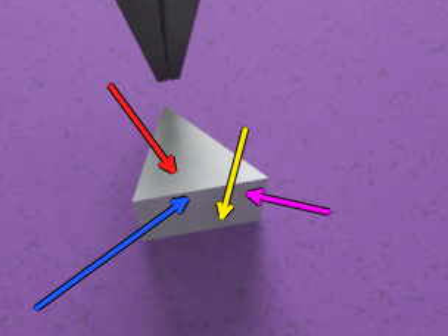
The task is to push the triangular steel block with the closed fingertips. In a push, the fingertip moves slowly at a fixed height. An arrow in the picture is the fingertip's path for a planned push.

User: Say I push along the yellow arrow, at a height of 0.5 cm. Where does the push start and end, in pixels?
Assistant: From (245, 129) to (222, 216)

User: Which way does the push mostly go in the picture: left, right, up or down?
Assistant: down

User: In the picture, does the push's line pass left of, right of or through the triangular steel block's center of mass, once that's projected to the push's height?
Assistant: Right of it

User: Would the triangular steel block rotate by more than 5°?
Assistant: Yes
